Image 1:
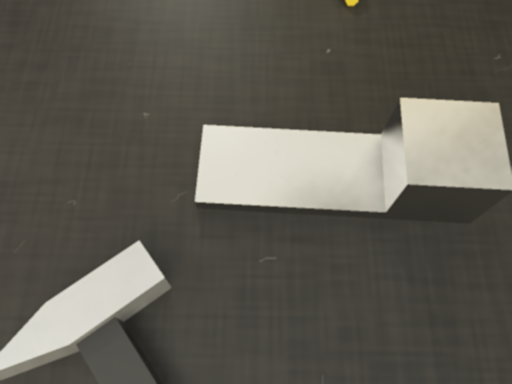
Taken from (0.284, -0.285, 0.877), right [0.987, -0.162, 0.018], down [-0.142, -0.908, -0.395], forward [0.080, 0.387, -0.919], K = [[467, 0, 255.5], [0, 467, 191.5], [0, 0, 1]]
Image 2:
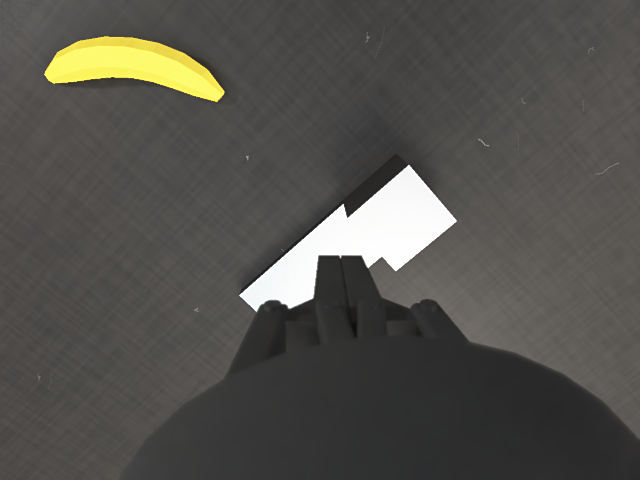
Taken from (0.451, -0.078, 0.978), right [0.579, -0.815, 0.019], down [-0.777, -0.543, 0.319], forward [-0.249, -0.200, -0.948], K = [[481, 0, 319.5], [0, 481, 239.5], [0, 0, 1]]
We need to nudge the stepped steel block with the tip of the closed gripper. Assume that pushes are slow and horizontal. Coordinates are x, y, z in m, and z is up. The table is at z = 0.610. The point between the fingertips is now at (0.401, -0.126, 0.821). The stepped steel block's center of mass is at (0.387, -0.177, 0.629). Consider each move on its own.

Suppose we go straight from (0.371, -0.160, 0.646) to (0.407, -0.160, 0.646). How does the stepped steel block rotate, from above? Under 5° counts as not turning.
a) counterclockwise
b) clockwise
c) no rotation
b

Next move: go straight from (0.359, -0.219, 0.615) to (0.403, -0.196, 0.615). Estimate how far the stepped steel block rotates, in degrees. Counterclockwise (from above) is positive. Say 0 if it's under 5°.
19

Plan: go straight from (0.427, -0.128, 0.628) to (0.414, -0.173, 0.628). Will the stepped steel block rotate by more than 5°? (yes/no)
yes

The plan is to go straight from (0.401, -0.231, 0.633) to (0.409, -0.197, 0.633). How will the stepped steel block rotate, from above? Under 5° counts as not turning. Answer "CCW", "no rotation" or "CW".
CCW

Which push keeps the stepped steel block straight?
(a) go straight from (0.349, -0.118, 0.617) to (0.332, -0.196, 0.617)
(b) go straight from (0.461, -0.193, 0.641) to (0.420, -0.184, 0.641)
(b)
